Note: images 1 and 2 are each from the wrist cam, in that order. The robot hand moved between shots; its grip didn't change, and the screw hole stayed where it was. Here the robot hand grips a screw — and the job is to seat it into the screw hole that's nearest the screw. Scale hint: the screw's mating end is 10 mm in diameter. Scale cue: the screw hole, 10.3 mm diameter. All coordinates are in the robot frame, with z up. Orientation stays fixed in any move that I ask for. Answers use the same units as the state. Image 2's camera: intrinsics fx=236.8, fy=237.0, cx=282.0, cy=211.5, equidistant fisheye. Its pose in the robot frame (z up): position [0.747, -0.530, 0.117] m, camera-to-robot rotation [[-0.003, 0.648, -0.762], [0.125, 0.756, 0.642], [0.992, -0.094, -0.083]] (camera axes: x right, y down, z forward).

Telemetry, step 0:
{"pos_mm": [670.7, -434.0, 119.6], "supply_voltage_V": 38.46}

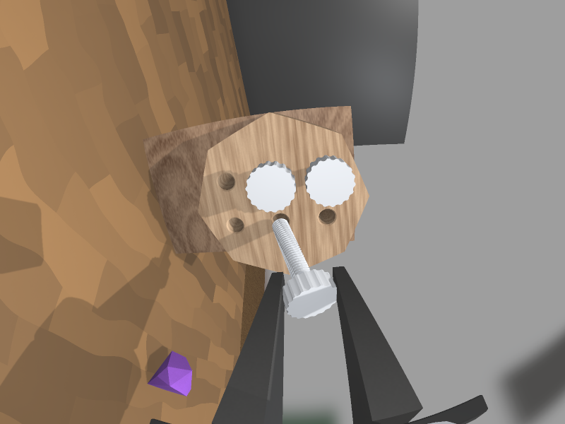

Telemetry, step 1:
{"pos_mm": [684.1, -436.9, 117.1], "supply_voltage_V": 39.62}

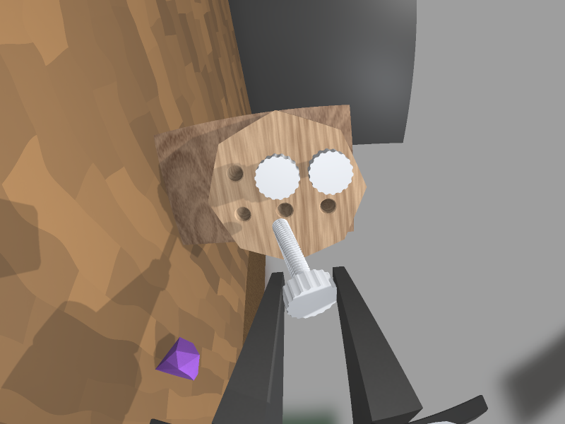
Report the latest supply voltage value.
39.62 V
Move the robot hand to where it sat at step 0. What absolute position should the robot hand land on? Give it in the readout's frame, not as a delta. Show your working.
Now at [684.1, -436.9, 117.1]
Move by [-13.4, 2.9, 2.5]
x: 684.1 - 13.4 = 670.7
y: -436.9 + 2.9 = -434.0
z: 117.1 + 2.5 = 119.6
So: [670.7, -434.0, 119.6]
